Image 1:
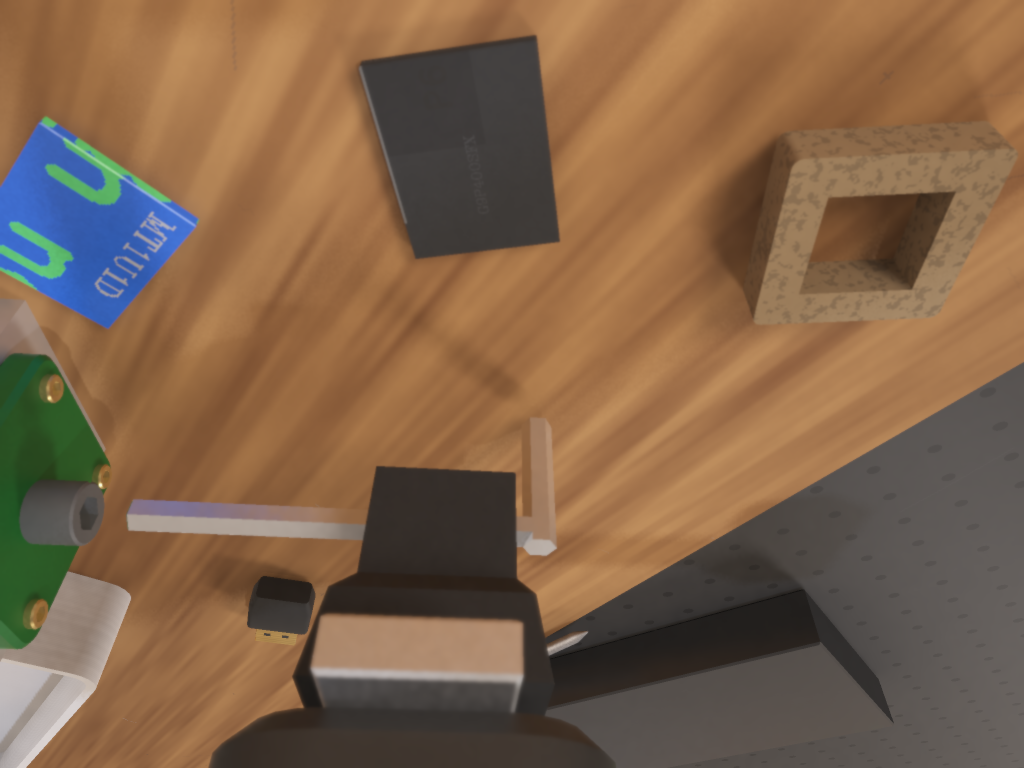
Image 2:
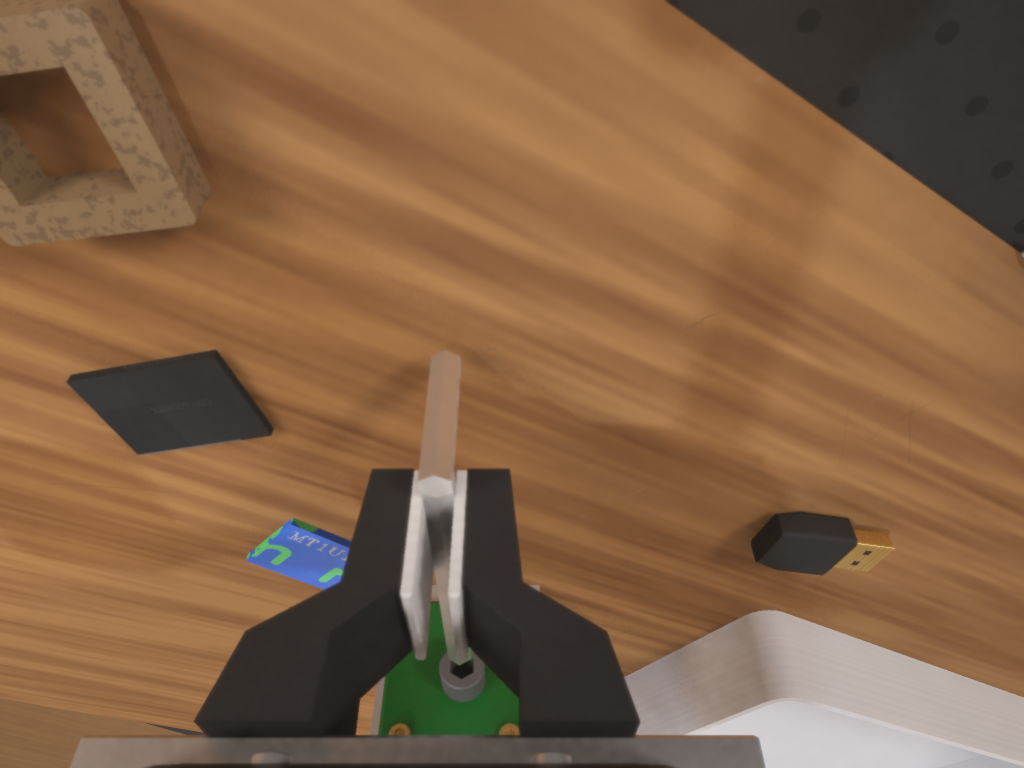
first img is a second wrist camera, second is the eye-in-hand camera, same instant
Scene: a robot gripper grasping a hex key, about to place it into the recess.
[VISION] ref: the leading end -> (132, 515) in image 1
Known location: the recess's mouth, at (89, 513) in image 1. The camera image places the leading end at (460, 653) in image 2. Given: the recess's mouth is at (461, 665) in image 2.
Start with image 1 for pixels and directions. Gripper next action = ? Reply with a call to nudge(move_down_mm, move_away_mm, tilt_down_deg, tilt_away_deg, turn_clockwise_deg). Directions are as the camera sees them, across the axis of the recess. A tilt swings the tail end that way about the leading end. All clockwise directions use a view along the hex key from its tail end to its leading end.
nudge(0.0, 0.0, 0, 0, 0)
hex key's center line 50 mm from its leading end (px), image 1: (419, 527)
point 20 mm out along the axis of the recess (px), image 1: (206, 518)
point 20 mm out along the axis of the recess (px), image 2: (457, 629)
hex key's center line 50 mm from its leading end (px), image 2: (445, 541)
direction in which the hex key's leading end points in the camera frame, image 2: [0.00, 0.69, 0.73]
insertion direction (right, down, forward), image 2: [0.00, 0.69, 0.73]
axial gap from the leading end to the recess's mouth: 7 mm
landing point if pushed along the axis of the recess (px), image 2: (461, 665)
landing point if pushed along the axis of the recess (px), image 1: (89, 513)
